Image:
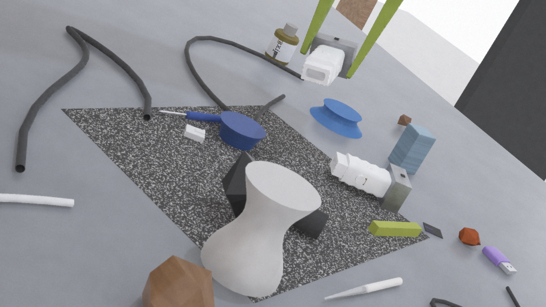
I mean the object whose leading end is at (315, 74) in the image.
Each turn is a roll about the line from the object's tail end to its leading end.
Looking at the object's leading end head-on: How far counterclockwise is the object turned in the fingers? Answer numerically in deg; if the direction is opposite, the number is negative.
12.9
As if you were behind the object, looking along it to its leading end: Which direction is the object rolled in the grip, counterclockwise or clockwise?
Clockwise
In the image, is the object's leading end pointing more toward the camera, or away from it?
Toward
